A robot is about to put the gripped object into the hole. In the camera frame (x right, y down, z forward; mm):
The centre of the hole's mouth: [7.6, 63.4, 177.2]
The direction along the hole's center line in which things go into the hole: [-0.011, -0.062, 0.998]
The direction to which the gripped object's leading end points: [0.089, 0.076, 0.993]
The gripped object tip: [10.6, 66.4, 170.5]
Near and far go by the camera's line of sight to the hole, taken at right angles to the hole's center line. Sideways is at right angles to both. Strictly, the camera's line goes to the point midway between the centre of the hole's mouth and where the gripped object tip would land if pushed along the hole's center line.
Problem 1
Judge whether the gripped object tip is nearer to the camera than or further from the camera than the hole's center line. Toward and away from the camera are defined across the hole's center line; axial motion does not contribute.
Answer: Further
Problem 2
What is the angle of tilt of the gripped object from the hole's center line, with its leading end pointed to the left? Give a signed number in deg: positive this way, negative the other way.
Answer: -5
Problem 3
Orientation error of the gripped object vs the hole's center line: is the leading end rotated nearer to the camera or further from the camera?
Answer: Further
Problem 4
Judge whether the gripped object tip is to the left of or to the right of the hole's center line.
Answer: Right
